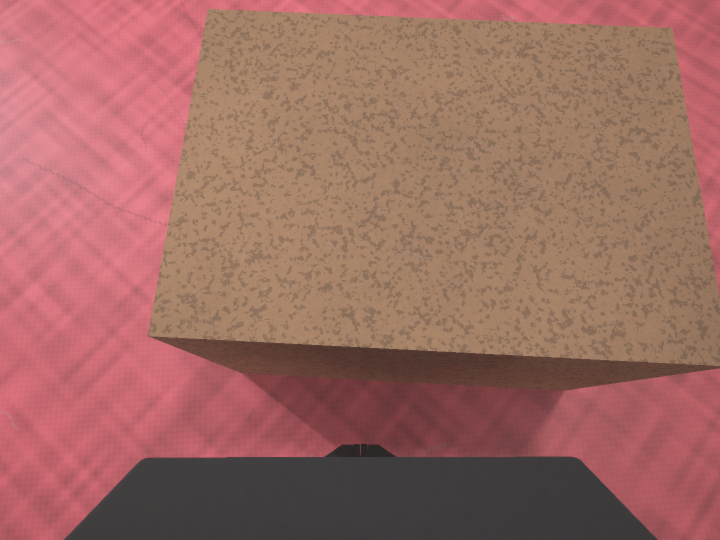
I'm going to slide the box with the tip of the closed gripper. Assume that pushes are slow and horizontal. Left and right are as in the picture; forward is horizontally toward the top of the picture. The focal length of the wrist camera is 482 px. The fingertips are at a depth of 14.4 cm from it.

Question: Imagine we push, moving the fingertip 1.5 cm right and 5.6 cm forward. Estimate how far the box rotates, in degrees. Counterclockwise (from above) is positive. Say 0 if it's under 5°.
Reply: 0

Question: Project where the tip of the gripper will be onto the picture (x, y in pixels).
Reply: (405, 276)

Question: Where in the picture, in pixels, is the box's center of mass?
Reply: (417, 232)

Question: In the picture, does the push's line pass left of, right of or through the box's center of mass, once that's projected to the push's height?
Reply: Through it

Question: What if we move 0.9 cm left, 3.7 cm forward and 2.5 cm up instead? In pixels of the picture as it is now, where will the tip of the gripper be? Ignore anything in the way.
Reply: (328, 317)

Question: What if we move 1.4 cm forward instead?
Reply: (360, 406)

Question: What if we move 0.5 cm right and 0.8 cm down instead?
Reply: (376, 452)

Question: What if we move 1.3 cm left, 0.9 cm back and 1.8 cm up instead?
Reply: (310, 496)
